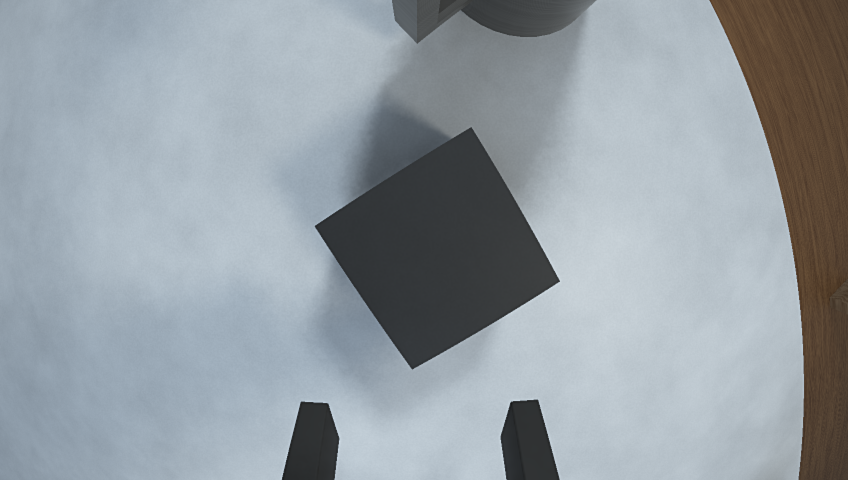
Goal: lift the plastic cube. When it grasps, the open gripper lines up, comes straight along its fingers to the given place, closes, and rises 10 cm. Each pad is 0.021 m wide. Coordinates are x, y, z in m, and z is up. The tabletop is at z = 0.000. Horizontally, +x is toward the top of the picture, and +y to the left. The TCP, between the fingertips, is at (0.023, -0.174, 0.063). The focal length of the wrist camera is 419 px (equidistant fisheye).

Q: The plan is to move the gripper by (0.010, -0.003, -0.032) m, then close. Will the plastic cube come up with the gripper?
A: No.

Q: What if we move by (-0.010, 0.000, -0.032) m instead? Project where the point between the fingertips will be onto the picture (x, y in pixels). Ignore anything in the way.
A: (419, 398)

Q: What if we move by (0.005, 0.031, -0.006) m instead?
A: (316, 397)

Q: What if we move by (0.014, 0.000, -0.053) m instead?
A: (418, 317)

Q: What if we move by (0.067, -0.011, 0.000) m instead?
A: (465, 186)
